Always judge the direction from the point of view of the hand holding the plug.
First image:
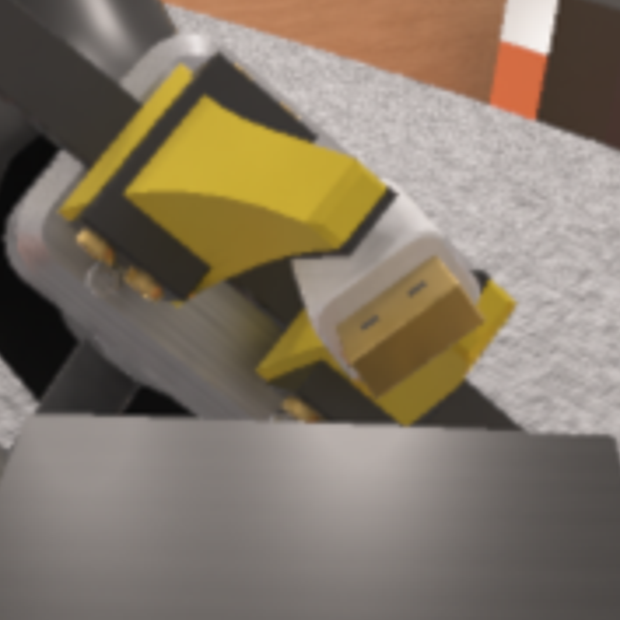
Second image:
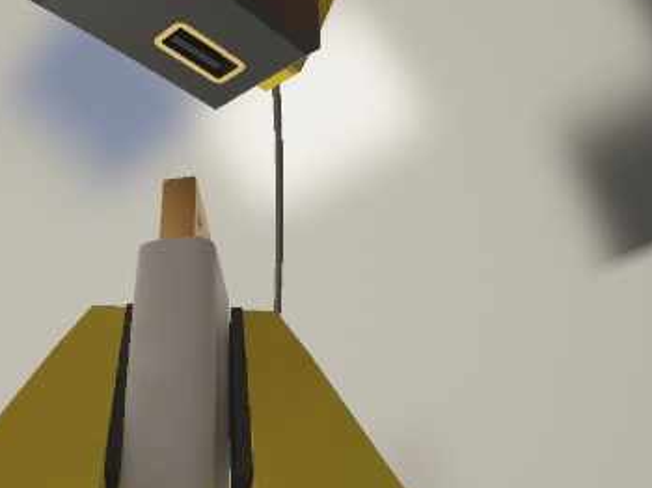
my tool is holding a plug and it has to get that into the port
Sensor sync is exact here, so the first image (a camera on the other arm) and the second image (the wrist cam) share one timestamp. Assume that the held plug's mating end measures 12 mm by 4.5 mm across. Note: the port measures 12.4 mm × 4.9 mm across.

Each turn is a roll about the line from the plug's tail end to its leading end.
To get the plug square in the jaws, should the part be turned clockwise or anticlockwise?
clockwise
